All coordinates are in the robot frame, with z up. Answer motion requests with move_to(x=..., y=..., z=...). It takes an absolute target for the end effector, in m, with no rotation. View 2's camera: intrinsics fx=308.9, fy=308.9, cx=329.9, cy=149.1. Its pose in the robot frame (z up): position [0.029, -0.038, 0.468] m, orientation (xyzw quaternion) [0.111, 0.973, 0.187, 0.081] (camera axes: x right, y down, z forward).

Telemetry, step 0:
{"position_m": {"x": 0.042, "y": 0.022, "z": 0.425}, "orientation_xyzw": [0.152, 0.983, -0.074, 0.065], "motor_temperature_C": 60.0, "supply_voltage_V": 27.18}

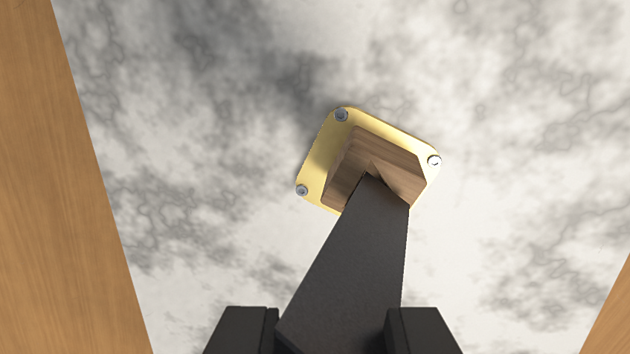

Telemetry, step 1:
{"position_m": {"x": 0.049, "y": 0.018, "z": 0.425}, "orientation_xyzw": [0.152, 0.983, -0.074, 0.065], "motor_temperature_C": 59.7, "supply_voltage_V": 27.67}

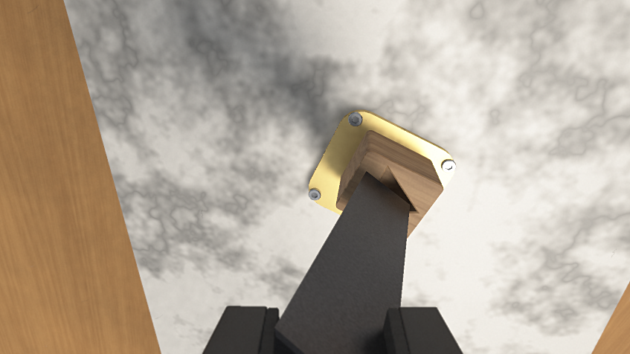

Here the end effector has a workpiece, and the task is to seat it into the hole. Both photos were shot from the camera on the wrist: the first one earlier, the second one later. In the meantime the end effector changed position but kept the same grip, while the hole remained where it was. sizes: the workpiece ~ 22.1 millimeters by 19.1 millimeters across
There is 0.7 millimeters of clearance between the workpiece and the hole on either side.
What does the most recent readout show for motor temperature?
59.7 C

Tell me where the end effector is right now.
{"x": 0.049, "y": 0.018, "z": 0.425}

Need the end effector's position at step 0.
{"x": 0.042, "y": 0.022, "z": 0.425}
